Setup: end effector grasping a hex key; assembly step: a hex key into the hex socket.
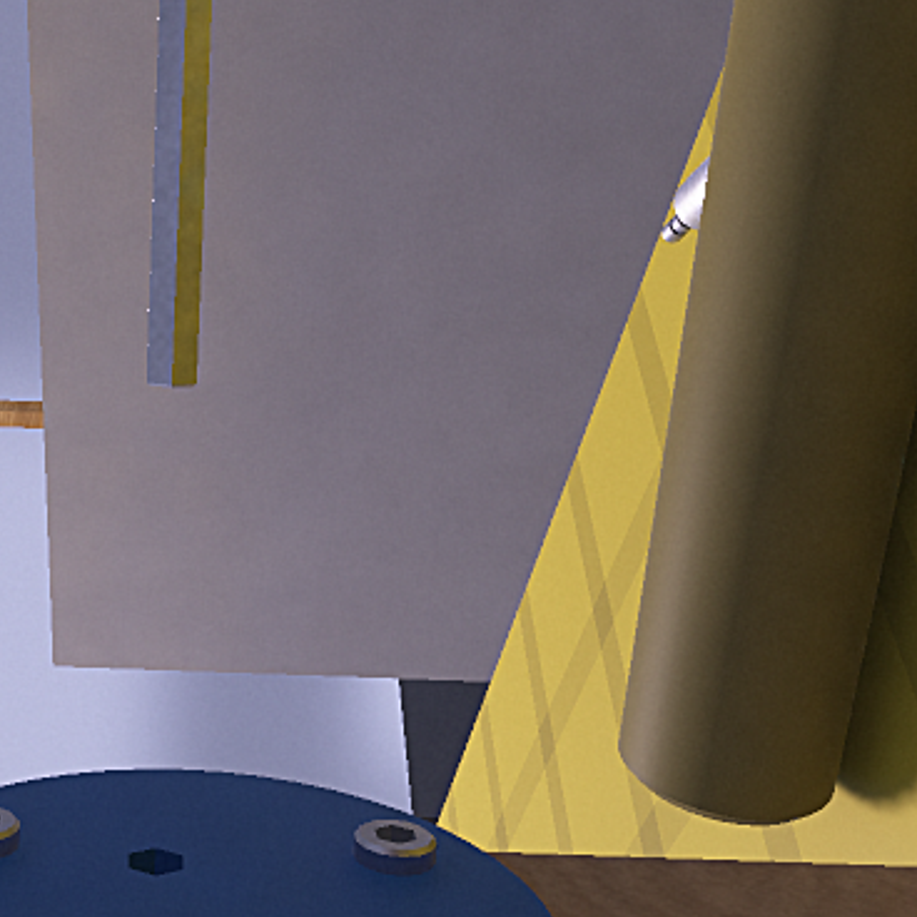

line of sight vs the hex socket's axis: 65°
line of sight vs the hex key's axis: 83°
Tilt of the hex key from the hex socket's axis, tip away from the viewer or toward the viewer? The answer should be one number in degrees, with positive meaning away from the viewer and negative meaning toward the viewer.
0
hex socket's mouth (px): x=155, y=861
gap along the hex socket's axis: 37.9 mm
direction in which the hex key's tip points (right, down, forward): [-0.03, 0.99, 0.16]
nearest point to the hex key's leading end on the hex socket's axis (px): x=174, y=385
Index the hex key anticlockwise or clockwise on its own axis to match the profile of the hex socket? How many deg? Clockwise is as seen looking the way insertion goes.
0°
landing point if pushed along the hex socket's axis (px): x=152, y=860
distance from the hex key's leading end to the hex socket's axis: 0.3 mm
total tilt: 0°
